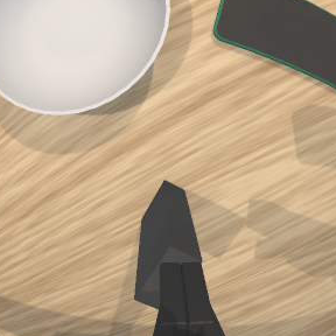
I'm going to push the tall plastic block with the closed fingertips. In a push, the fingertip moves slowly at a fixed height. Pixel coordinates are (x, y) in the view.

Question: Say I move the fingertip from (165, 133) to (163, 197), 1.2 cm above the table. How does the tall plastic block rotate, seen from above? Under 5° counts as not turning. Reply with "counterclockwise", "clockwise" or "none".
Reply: none
